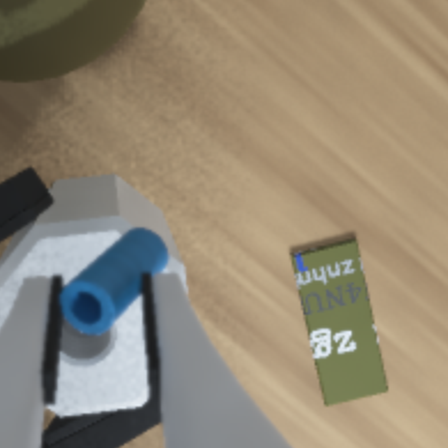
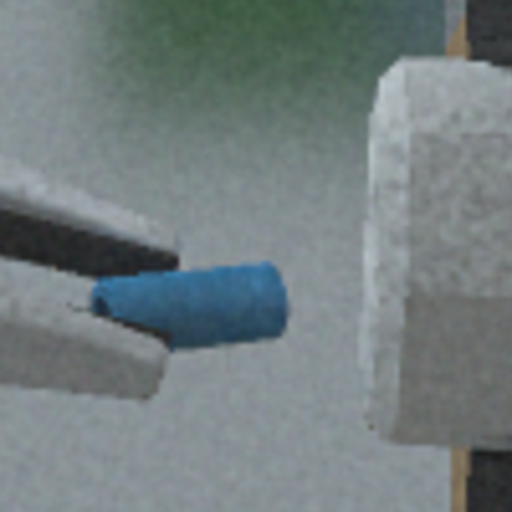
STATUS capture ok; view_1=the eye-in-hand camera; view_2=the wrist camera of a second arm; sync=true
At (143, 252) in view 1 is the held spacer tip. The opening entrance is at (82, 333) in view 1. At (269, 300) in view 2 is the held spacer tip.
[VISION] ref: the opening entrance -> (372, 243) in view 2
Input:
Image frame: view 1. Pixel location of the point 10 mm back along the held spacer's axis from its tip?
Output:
(113, 281)

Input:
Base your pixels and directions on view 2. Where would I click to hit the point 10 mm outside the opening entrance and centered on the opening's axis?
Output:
(257, 237)

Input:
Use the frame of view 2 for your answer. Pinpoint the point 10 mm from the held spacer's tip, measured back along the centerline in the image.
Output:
(176, 311)

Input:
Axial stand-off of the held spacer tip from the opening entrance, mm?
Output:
8.8 mm

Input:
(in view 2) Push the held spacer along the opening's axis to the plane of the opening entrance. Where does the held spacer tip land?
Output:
(361, 305)

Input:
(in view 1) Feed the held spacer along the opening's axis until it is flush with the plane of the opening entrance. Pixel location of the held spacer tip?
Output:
(140, 239)

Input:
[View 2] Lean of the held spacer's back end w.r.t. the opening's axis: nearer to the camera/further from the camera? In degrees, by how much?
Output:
28 degrees nearer

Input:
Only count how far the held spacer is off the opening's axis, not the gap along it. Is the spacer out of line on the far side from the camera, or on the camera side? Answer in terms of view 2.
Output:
On the far side from the camera, 16.5 mm.

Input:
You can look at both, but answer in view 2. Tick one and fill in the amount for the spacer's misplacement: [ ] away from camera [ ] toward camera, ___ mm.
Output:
Away from camera, 16.5 mm

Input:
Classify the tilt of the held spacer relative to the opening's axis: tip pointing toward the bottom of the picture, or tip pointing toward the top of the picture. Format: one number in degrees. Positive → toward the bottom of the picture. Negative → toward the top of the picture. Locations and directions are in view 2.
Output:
-8

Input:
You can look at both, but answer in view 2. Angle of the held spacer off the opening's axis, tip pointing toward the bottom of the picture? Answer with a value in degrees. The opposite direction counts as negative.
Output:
-8

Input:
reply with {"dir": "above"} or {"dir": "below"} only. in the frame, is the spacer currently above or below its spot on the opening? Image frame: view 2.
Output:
{"dir": "below"}

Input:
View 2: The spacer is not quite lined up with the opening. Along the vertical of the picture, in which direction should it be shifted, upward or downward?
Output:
Upward

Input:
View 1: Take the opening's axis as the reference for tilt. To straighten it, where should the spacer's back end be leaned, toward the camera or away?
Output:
It should be leaned toward the camera.

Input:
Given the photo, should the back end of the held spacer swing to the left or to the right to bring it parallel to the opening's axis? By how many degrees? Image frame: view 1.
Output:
27 degrees right

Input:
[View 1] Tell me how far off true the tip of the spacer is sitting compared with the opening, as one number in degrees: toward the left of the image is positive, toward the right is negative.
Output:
-27°
